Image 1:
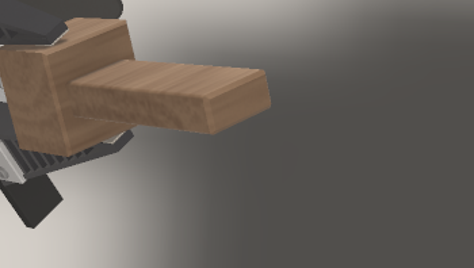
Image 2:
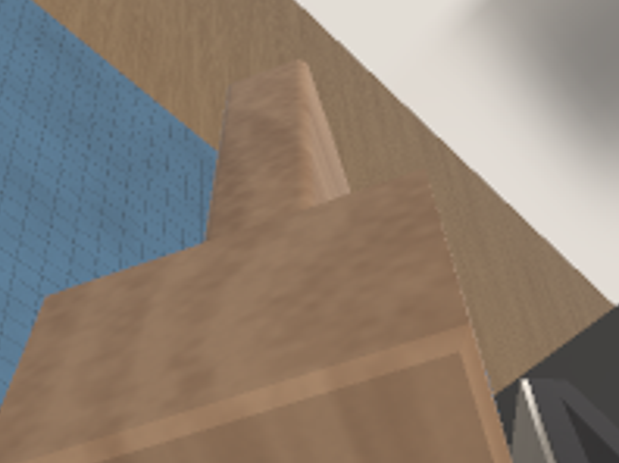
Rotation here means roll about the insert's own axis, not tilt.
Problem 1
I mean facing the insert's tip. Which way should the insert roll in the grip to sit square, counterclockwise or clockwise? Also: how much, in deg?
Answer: Counterclockwise, 20°
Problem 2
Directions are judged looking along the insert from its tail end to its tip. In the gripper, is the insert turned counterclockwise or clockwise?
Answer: Counterclockwise
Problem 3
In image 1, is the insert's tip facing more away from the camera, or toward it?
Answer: Toward
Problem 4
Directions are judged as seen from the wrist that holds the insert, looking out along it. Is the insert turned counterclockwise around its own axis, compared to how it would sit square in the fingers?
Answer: Yes
